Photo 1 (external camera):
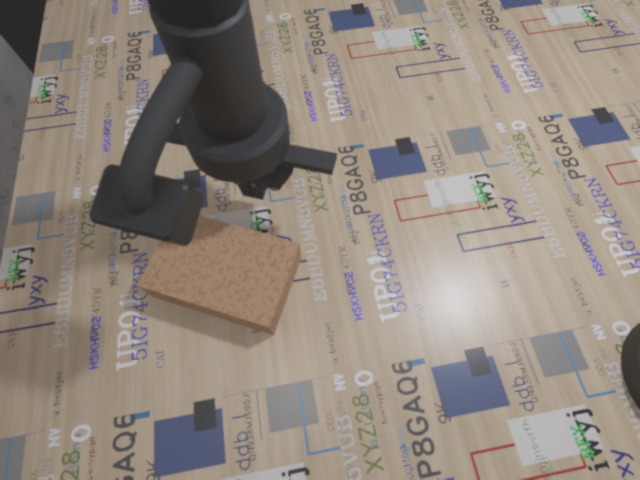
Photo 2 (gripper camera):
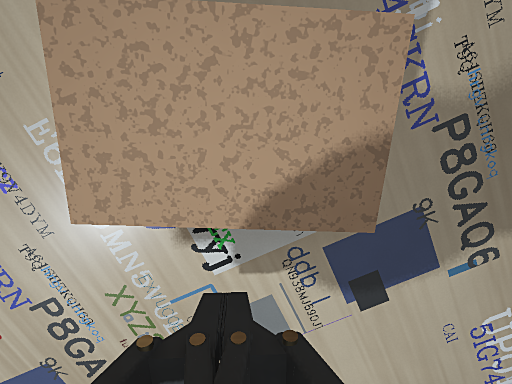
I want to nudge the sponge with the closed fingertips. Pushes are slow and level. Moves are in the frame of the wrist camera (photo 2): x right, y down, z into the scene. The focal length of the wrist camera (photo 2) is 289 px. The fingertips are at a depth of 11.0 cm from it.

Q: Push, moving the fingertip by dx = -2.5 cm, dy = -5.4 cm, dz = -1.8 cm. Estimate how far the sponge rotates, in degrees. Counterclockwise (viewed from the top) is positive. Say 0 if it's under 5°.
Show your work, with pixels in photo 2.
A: The push goes from (225, 306) to (142, 158).
In photo 2, it goes mostly up.
The center of mass is at (230, 124).
The push's line passes left of the center of mass.
Pushing up, left of the center of mass, turns it clockwise.
Answer: -24

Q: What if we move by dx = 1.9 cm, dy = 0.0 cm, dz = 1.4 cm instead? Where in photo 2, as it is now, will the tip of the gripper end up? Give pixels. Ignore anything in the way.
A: (273, 293)
